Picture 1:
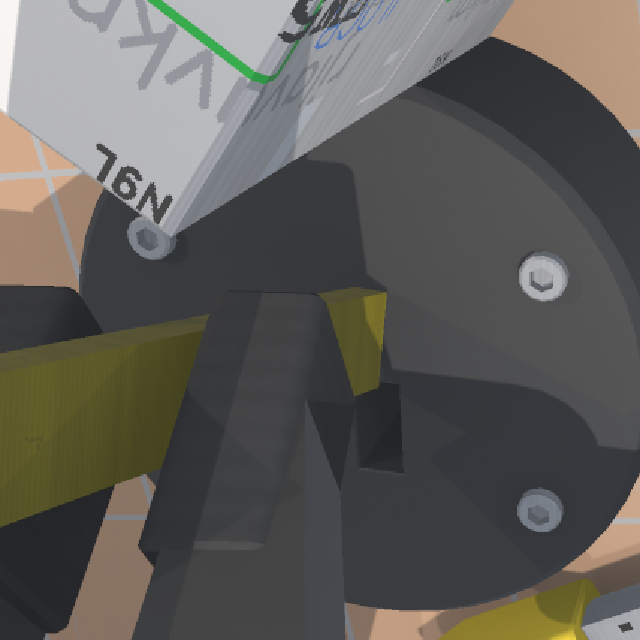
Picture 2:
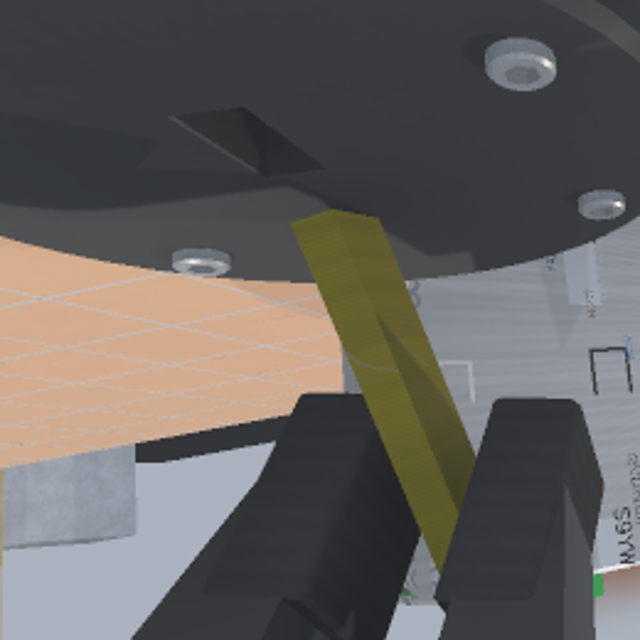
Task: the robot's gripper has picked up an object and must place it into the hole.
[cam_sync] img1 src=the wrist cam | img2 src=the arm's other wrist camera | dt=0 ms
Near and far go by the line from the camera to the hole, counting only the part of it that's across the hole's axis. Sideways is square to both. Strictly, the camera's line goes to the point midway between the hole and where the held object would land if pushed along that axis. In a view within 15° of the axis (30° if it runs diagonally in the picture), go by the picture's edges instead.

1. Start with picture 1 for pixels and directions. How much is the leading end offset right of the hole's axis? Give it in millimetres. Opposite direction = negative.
-7.0
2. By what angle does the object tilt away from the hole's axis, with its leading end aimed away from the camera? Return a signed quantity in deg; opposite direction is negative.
7
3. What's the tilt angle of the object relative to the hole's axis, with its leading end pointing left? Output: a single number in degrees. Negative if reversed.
-18
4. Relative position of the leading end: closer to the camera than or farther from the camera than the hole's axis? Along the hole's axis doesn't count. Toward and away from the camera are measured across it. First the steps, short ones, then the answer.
Picture 1: leading end at (366, 337), hole at (378, 427)
Picture 2: leading end at (337, 220), hole at (256, 146)
Let g be the gap along the axis, d the offset away from picture 1's camera, and s the offset to the right in picture 1
s ≈ -7.0 mm
In picture 1 it looks -7.0 mm out along the axis: 0.62 g + 0.78 d + 0.04 s = -7.0
In picture 2 it looks 6.4 mm out along the axis: 0.9 g - 0.44 d - 0.03 s = 6.4
Solving: g = 1.9 mm, d = -10.1 mm
So: closer
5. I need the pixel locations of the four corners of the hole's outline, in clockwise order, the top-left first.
(353, 379), (398, 384), (402, 474), (359, 468)
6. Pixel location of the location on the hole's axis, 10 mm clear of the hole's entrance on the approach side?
(342, 479)
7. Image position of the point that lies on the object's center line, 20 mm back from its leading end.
(239, 372)
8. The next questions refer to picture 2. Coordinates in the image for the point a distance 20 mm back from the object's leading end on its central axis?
(415, 409)
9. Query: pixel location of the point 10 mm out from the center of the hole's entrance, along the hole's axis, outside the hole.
(261, 260)
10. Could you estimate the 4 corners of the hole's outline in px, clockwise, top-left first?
(171, 118), (242, 108), (327, 171), (267, 179)
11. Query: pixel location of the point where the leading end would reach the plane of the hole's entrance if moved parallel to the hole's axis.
(336, 202)
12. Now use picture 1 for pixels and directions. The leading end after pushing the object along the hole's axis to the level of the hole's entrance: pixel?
(373, 329)
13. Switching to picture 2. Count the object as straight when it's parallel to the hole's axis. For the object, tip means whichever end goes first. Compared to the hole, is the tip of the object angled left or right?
Left.
